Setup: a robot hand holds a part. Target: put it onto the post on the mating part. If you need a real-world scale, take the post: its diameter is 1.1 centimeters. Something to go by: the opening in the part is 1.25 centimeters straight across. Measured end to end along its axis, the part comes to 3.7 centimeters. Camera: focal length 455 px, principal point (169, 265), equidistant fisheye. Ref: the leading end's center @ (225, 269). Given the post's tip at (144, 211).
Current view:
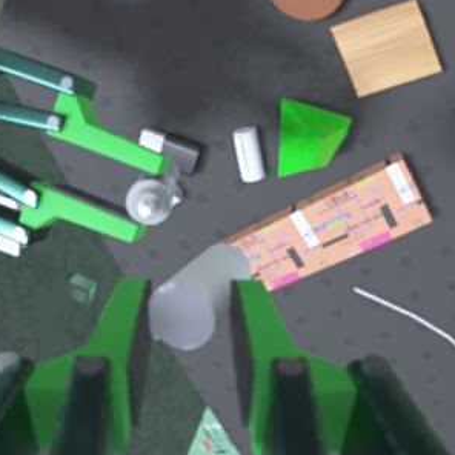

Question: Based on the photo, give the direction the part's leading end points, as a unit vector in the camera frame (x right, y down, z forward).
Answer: [0.38, -0.28, 0.88]

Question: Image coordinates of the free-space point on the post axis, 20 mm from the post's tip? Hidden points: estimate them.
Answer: (137, 226)

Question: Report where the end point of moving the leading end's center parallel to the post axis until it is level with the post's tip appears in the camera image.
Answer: (222, 257)

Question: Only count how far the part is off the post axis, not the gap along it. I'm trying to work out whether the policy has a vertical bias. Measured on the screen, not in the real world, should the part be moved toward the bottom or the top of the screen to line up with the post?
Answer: Top

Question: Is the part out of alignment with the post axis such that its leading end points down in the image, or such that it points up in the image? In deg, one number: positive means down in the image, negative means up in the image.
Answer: 1

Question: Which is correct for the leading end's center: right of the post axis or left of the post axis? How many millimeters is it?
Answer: right, 24.9 mm

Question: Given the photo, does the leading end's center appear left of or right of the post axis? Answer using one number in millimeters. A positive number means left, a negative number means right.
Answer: -24.9

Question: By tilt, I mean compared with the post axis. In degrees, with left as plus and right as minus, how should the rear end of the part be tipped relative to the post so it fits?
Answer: -20°

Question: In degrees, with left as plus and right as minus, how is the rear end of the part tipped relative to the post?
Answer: +20°
